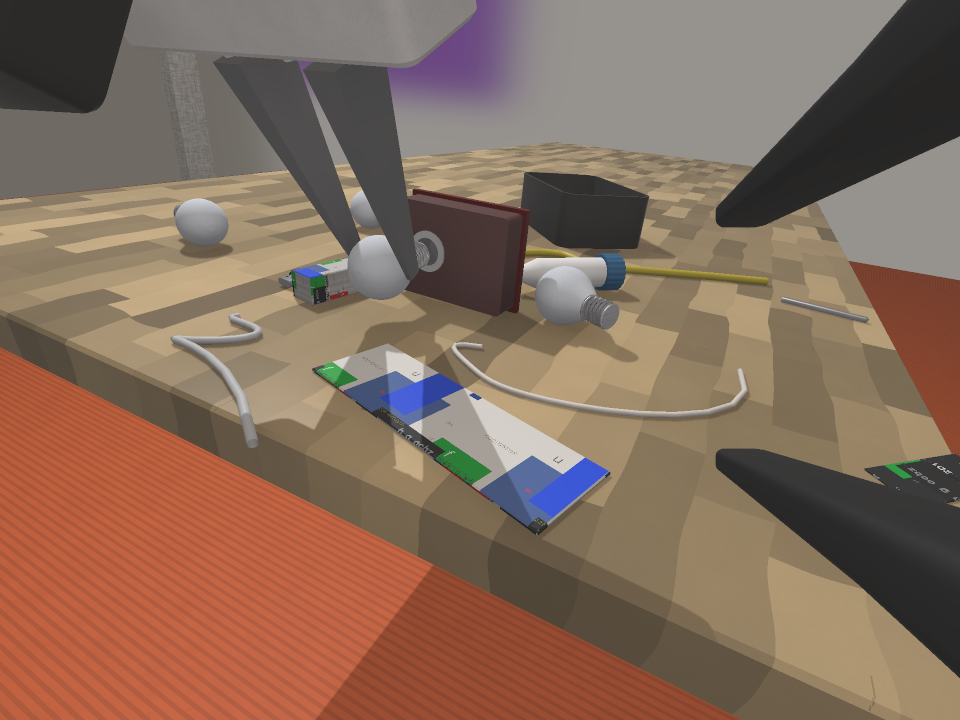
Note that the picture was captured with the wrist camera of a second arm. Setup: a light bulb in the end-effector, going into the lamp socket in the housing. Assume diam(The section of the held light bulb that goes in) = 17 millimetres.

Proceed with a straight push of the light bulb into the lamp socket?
Yes. It's lined up and straight, so push it straight in.

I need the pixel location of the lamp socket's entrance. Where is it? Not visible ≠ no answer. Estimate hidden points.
(426, 251)

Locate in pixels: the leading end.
(419, 254)

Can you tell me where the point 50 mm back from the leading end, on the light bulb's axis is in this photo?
(367, 272)

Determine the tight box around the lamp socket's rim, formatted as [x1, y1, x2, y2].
[415, 237, 437, 265]

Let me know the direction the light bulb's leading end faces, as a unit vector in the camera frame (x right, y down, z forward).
[0.50, -0.37, 0.78]

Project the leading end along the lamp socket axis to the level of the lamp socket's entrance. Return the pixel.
(426, 251)

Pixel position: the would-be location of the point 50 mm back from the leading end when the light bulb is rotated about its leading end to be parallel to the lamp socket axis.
(367, 271)
